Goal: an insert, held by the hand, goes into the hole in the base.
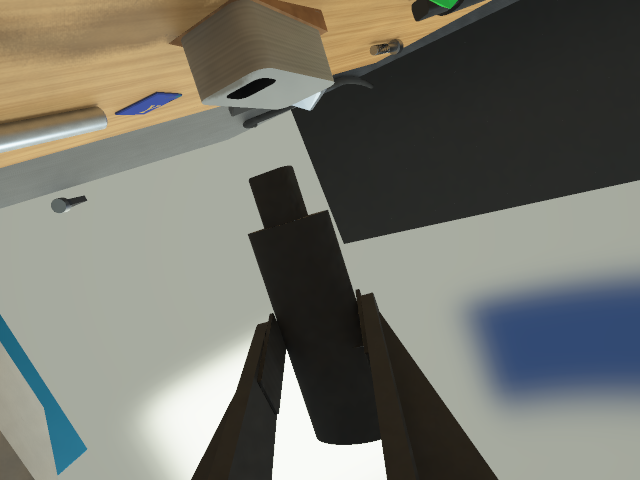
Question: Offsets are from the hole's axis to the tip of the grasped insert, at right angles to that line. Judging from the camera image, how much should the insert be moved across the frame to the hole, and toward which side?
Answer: 2.3 mm toward the right
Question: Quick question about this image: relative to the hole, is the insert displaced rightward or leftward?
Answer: It's displaced leftward.
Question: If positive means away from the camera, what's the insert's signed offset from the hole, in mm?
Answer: -2.6 mm
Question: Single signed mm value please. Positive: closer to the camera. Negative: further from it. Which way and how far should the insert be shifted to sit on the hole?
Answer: -2.6
